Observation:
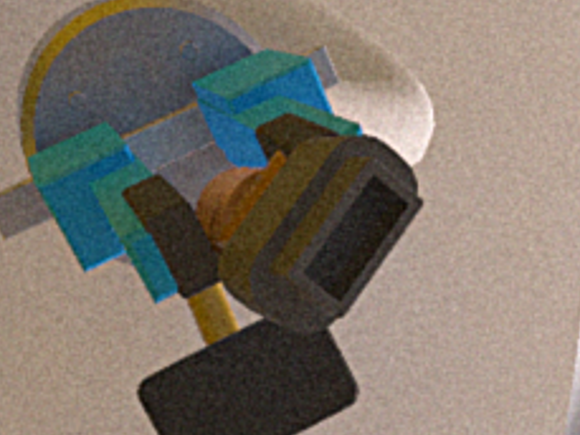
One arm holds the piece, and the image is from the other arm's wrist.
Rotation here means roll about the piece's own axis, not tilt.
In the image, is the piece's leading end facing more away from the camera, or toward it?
toward
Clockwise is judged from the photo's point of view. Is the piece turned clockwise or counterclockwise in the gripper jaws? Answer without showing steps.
counterclockwise
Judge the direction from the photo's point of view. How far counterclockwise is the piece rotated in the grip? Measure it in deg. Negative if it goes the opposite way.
27
